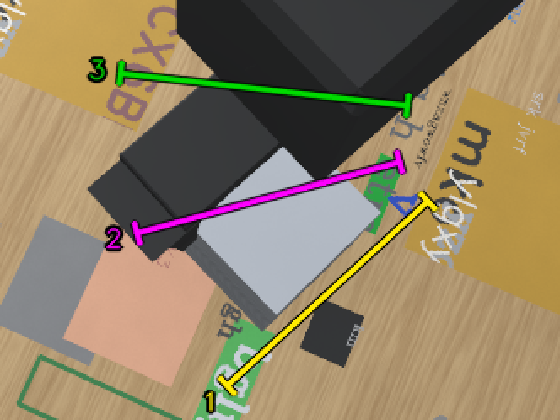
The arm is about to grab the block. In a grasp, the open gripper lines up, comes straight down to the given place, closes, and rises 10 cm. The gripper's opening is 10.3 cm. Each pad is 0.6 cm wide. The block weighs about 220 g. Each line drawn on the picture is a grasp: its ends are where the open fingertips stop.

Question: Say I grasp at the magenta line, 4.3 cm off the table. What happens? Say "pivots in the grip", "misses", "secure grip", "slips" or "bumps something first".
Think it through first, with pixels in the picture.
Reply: Open fingertips: (137, 233) and (399, 162)
Way in: clear.
The fingers overlap it by 2.9 cm from their tips.
Width at the pads: 5.9 cm
Once gripped, the pads press on it about 25° from head-on.
Weight: about 220 g
Center of mass: (257, 215), 0.5 cm horizontally from the middle of where it's gripped
The pads can hold that.
Answer: secure grip
